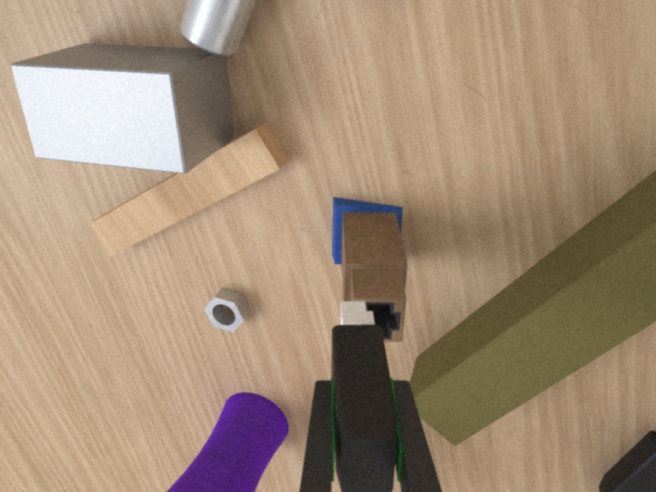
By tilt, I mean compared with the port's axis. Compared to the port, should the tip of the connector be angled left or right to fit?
Right.
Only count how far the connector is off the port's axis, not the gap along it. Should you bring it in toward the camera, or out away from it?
Out away from it
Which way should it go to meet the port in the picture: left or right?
Right
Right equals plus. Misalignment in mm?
-7.4 mm
